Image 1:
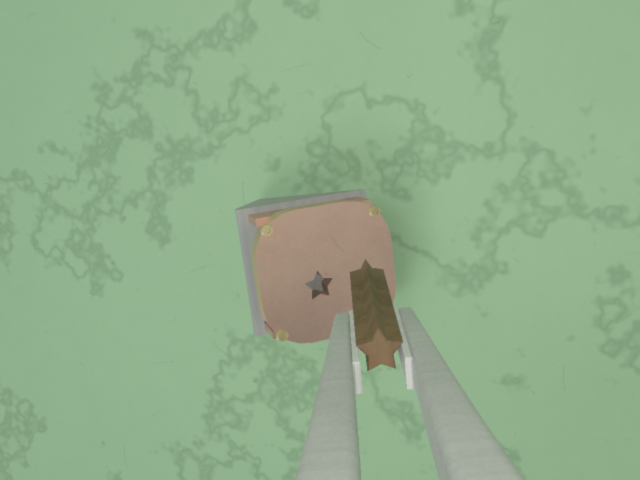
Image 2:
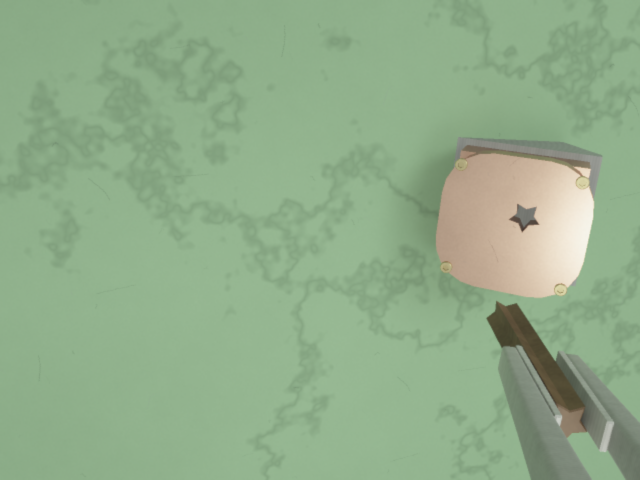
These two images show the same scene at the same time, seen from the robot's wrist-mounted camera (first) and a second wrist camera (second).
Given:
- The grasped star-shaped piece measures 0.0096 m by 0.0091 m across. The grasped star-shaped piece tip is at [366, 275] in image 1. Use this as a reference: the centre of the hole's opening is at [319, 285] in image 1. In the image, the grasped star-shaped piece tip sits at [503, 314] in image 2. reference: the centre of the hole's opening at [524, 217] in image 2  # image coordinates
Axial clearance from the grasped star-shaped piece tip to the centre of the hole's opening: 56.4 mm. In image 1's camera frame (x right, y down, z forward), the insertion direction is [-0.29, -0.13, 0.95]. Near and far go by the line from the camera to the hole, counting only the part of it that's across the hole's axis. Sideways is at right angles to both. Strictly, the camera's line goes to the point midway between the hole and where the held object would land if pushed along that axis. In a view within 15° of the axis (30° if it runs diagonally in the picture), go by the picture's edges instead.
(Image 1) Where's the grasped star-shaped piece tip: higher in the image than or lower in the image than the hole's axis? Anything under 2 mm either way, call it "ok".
Higher

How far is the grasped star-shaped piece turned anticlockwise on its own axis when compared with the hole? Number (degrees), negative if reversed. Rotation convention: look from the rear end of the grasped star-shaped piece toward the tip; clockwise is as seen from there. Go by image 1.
-2

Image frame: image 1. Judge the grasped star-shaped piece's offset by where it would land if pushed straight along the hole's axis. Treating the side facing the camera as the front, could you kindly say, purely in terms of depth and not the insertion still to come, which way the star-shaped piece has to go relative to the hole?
Toward the back

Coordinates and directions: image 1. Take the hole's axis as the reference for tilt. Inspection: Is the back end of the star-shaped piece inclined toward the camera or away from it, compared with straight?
The back end is inclined 13° toward the camera.

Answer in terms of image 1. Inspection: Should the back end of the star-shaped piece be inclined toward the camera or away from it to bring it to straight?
The back end should be inclined 13° away from the camera.

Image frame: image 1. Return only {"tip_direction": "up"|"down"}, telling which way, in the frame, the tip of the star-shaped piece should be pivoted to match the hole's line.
{"tip_direction": "down"}

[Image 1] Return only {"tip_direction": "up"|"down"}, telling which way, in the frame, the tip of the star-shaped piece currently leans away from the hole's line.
{"tip_direction": "up"}

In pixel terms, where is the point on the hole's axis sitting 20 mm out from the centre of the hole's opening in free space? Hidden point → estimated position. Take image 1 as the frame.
[336, 297]

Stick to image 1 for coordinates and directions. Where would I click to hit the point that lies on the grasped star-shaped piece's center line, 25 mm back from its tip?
[371, 302]

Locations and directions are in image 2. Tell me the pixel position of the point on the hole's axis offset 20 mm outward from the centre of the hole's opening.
[520, 232]

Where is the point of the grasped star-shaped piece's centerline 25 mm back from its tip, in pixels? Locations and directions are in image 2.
[526, 353]

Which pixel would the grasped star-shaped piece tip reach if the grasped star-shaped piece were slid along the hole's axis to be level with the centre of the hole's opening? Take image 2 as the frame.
[519, 257]

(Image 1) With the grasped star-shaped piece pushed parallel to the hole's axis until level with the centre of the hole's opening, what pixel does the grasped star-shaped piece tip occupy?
[312, 246]

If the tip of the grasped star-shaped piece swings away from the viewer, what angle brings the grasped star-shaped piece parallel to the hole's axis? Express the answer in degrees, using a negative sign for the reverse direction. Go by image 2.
-4

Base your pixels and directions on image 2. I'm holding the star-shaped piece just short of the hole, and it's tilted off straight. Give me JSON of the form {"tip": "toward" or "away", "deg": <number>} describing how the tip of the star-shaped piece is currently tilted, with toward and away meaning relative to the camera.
{"tip": "away", "deg": 4}
